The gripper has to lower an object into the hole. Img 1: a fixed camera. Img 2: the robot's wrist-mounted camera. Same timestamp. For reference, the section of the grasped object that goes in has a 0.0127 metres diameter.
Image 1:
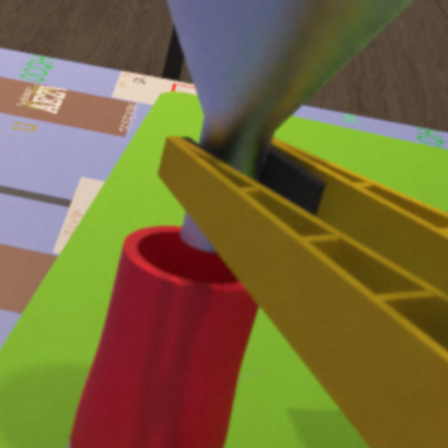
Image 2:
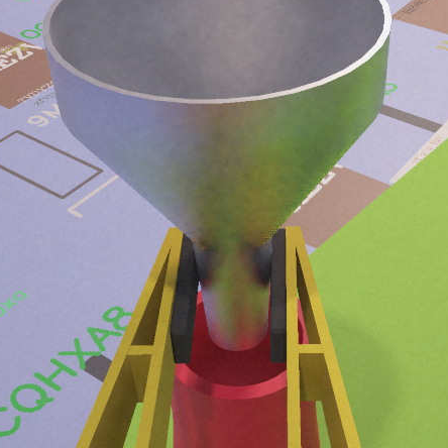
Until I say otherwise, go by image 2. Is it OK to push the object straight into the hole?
Yes. It's lined up and straight, so slide it straight in.
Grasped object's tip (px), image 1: (207,240)
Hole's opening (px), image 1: (195,256)
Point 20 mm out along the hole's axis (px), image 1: (223,156)
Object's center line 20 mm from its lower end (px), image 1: (236,136)
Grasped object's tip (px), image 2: (238,328)
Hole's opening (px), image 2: (240,335)
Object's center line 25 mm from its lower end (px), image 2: (231,216)
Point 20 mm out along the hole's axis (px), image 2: (235,252)
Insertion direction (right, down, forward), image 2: [0.00, 0.77, 0.63]
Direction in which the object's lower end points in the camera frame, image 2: [0.00, 0.77, 0.63]
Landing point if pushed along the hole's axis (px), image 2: (239,345)
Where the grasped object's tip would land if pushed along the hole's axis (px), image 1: (201,262)
